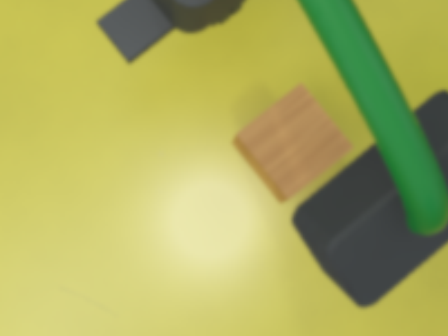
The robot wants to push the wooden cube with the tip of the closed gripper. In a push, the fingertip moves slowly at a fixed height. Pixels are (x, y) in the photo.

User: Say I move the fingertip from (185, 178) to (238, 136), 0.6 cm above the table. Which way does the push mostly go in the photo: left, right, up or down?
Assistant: right

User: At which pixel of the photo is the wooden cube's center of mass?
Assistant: (290, 145)

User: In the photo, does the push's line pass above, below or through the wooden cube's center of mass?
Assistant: Above it

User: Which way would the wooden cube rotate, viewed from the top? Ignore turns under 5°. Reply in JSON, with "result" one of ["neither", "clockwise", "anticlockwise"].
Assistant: {"result": "clockwise"}
